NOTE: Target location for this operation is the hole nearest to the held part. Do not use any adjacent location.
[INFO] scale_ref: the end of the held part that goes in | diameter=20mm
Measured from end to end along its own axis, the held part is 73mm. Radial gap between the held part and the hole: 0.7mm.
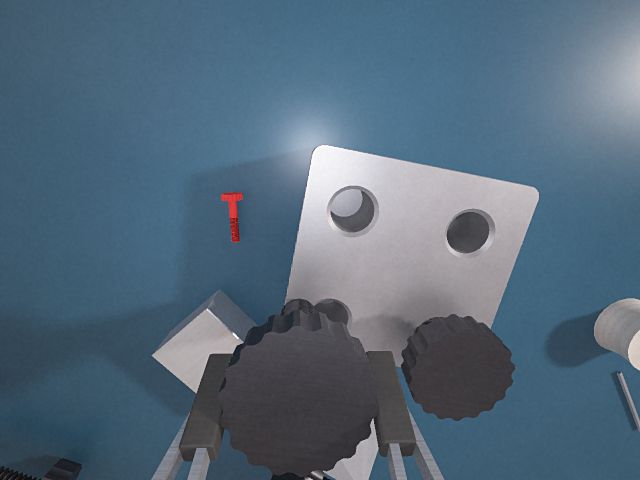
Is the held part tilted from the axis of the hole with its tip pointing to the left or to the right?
left
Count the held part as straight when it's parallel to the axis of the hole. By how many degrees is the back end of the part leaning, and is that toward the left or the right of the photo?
3°, toward the right.
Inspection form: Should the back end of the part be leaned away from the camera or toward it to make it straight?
The back end should be leaned 8° away from the camera.
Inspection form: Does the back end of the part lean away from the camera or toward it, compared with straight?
The back end leans 8° toward the camera.
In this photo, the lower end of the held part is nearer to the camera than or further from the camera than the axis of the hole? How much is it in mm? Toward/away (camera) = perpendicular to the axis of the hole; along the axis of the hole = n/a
4.2 mm nearer
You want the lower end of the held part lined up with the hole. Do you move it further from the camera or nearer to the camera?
further
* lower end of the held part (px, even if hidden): (299, 316)
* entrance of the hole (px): (328, 320)
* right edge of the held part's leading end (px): (316, 315)
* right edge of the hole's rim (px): (348, 320)
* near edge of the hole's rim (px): (328, 302)
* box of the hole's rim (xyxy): [308, 302, 348, 338]
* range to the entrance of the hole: 17.8 cm
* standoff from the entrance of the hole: 2.6 mm
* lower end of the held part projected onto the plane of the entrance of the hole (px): (299, 313)
